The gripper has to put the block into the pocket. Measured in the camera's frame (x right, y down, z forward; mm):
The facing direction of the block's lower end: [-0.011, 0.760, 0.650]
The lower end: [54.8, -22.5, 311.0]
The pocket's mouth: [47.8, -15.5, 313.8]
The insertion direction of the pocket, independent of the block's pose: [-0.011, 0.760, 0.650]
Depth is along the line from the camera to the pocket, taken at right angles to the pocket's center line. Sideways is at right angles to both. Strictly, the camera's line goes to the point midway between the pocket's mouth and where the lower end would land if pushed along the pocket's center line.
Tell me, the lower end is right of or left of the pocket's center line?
Right

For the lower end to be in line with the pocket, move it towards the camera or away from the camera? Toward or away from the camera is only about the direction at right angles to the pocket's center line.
Towards

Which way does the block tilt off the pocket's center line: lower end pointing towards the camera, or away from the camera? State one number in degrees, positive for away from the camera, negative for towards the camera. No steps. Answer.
0
